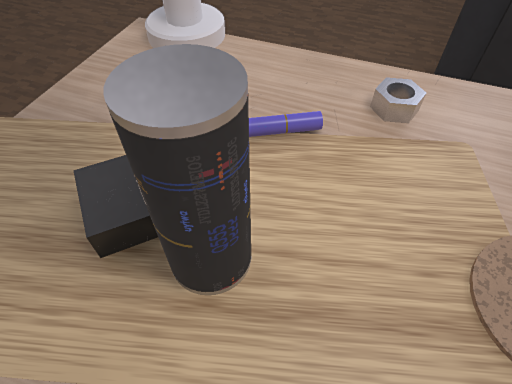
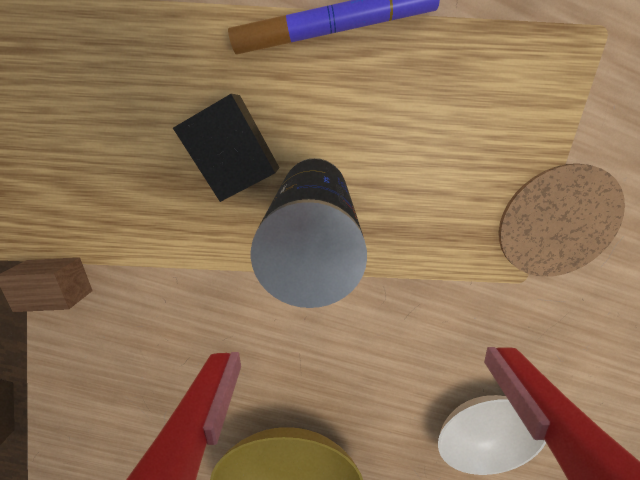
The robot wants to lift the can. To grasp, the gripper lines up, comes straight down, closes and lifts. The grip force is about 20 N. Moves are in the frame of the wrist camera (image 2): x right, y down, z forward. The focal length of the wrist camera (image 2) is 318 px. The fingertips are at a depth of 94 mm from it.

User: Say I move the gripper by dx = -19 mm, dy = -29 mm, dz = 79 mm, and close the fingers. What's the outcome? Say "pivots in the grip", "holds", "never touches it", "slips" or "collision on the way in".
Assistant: holds
